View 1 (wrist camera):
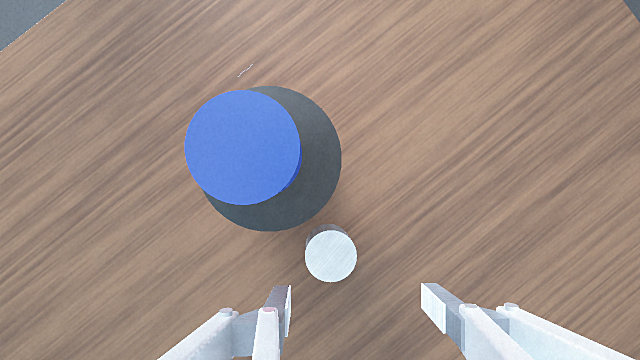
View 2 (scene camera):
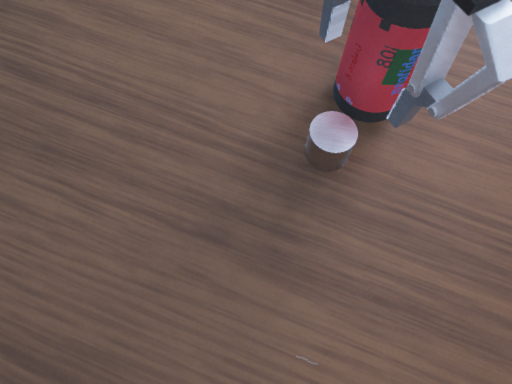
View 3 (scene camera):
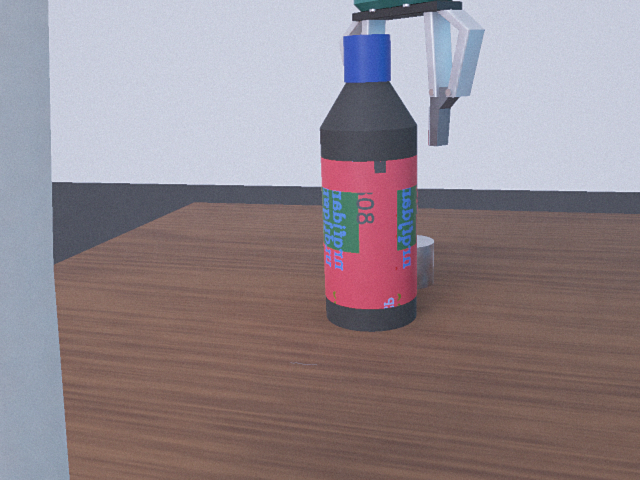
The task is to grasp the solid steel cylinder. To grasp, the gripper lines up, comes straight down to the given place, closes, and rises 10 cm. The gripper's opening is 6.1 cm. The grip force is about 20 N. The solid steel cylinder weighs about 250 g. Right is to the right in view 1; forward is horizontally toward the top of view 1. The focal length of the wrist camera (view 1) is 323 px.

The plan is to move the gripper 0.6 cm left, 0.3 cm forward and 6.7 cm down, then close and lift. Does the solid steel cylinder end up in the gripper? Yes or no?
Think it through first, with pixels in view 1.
Open fingertips: (287, 256) and (377, 255)
Their height above the table: 3.8 cm
Way in: clear.
Between the pads: nothing. They close 0.6 cm short of it.
Answer: No

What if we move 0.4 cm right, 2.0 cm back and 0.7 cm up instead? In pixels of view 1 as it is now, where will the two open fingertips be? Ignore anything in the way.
(299, 348) and (435, 345)

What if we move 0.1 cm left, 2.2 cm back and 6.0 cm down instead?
(294, 296) and (387, 295)

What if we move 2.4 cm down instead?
(293, 280) and (405, 278)

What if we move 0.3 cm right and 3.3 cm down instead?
(299, 275) and (406, 274)

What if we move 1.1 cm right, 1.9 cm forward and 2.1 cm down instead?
(313, 246) and (427, 245)

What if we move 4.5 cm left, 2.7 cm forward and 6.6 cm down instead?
(228, 220) and (320, 219)

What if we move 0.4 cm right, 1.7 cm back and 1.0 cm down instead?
(300, 324) and (421, 322)
